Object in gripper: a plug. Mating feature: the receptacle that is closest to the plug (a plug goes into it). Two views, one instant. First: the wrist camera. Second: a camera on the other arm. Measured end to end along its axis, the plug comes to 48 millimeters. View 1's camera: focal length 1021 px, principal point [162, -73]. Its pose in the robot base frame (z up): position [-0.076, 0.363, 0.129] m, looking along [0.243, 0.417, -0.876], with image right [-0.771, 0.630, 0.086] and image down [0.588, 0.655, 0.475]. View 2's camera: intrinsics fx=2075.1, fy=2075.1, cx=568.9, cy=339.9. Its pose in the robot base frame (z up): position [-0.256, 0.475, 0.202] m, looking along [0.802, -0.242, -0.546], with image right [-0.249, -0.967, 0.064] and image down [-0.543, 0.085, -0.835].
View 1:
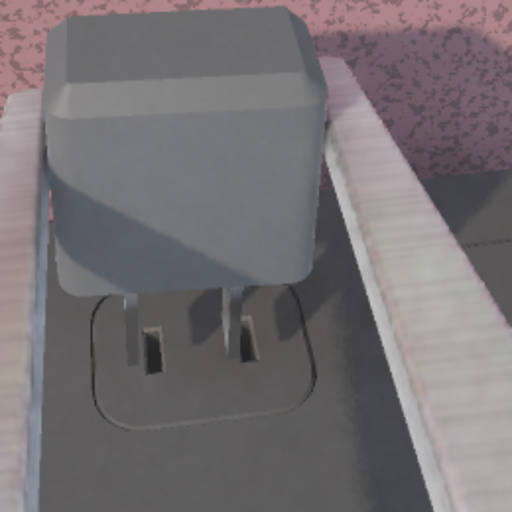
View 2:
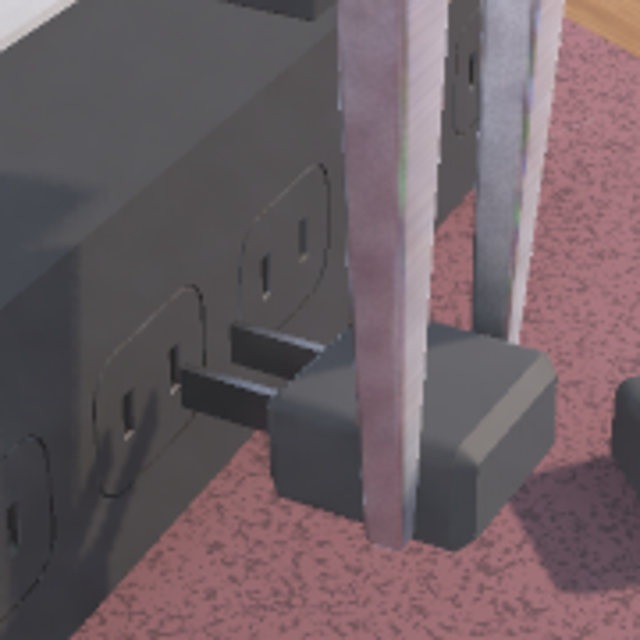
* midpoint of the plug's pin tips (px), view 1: [181, 343]
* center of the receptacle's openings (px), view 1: [199, 344]
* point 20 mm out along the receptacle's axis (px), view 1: [191, 237]
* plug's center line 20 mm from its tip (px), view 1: [181, 231]
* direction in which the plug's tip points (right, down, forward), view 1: [0.01, 0.87, 0.50]
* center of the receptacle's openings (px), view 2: [152, 390]
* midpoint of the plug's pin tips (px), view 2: [207, 362]
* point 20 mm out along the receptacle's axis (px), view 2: [280, 427]
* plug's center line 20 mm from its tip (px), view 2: [333, 400]
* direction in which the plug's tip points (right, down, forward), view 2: [-0.91, -0.25, 0.32]
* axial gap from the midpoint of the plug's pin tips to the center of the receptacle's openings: 7.4 mm
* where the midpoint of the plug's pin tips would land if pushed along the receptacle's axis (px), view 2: [160, 349]
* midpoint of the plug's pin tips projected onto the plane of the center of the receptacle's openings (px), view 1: [184, 380]
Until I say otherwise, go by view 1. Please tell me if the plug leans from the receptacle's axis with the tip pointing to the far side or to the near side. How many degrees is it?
1° to the far side
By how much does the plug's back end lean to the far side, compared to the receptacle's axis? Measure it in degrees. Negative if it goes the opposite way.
-1
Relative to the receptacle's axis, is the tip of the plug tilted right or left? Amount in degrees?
4° left
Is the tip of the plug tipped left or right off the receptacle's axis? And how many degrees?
4° left
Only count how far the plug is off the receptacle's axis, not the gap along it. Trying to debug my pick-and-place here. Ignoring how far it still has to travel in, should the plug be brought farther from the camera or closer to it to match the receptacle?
Farther
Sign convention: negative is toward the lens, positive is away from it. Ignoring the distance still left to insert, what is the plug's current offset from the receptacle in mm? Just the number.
-5.5
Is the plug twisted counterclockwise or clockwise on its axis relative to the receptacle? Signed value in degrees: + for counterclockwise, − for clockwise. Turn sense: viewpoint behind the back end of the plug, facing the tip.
-1
